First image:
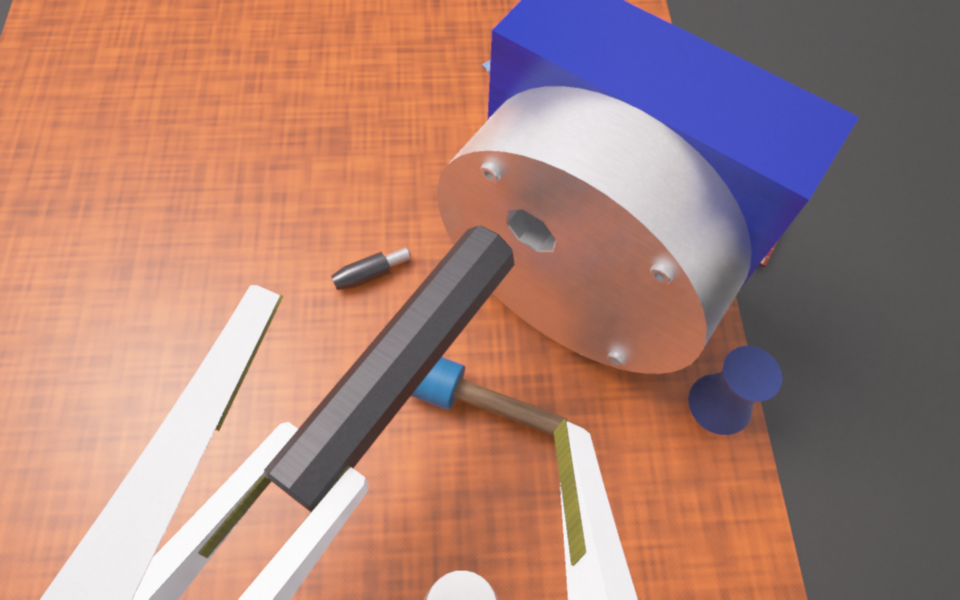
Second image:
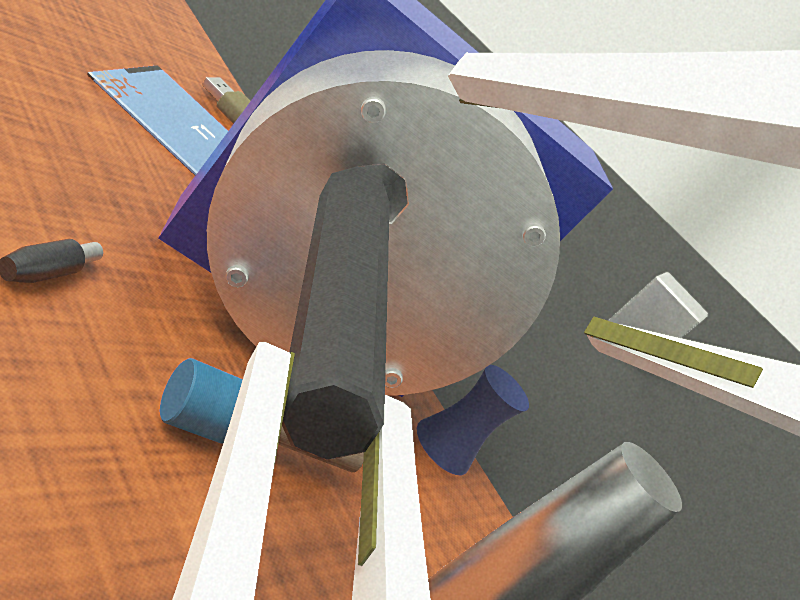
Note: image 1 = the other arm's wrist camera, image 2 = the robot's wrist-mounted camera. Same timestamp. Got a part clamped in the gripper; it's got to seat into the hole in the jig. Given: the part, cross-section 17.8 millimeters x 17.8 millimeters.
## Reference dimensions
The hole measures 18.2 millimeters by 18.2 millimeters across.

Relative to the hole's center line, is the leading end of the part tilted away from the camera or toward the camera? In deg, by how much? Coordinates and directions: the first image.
0°
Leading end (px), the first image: [493, 244]
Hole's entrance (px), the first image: [530, 231]
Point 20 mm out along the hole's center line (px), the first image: [495, 274]
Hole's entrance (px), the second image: [375, 195]
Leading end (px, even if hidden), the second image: [354, 197]
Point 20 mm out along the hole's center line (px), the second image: [373, 225]
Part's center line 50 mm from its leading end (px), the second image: [345, 288]
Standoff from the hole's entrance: 11.6 mm
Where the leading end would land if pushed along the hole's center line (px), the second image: [356, 180]
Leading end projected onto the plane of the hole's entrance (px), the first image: [513, 220]

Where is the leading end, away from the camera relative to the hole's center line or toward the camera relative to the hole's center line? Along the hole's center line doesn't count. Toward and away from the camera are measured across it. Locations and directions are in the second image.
Toward

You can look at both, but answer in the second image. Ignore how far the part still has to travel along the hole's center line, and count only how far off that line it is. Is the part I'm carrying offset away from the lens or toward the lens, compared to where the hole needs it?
It's offset toward the lens.

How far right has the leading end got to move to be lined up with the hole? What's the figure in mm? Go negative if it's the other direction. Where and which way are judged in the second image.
5.6

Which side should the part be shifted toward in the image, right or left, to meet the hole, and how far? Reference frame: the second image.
Right, 5.6 mm
